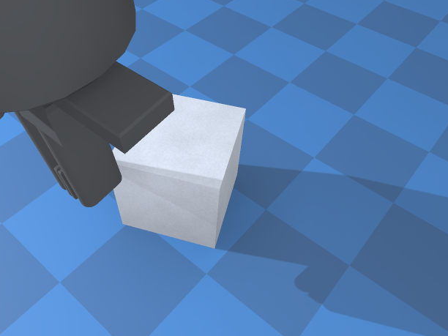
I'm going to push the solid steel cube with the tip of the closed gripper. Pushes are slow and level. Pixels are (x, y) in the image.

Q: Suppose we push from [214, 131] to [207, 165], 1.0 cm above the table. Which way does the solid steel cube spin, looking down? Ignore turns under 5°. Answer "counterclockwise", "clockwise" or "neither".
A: clockwise
